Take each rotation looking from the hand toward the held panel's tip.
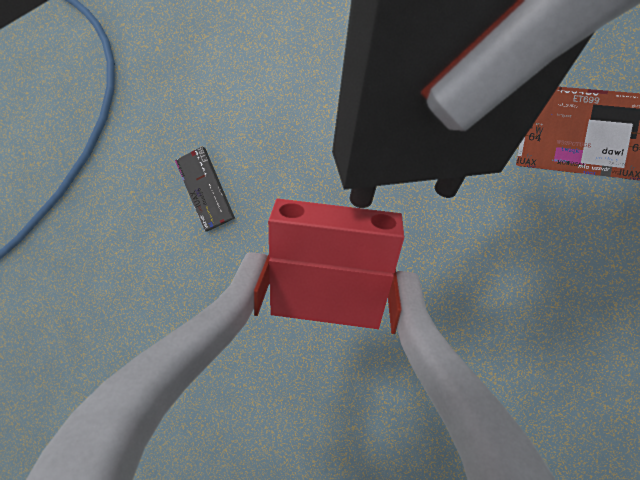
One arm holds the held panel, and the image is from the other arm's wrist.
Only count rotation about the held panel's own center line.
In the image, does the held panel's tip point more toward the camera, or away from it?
Away
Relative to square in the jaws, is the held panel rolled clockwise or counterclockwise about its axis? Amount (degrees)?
Counterclockwise, 19 degrees
